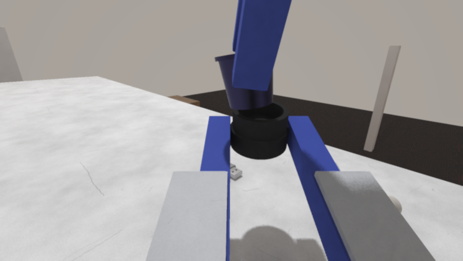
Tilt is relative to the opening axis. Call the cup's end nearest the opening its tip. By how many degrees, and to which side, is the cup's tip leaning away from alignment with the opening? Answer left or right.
10.1 degrees, right
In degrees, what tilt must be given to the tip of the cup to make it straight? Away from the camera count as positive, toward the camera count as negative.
+9.5°
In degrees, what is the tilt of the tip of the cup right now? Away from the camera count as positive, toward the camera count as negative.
-9.5°
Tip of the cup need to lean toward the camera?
No
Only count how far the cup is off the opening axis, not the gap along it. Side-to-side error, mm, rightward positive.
-5 mm
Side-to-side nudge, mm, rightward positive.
5 mm
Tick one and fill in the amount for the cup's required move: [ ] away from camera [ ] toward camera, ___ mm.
Away from camera, 13 mm
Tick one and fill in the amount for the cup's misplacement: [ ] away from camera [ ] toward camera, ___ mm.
Toward camera, 13 mm
